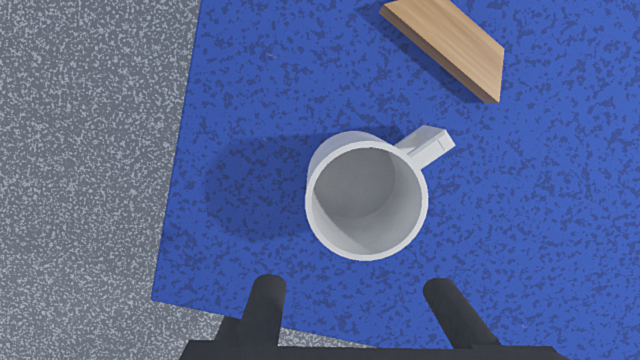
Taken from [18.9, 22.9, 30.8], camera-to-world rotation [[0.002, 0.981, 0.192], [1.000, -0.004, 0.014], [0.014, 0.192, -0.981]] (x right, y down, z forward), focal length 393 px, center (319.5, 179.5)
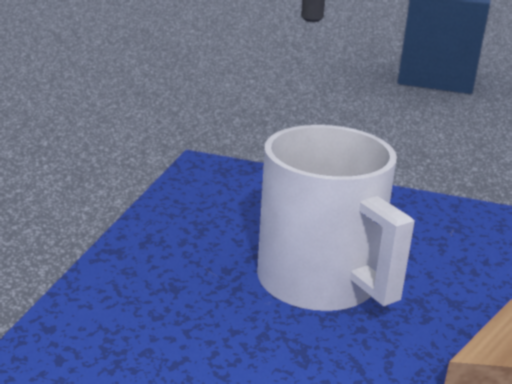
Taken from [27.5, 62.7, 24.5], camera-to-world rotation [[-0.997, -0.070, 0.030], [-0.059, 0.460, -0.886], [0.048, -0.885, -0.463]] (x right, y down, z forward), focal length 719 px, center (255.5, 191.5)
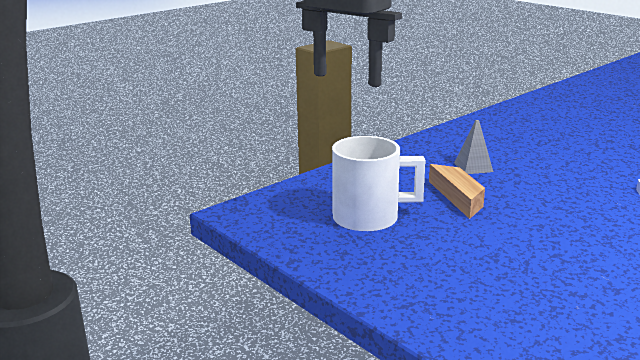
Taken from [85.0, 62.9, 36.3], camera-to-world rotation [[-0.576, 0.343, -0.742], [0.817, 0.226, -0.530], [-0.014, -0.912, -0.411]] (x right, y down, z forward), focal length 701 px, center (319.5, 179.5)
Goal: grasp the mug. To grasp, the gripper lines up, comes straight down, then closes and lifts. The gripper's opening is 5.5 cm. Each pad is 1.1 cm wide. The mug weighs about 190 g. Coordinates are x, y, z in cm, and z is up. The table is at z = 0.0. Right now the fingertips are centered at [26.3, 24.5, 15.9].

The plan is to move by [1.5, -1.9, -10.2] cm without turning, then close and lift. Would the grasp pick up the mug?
No
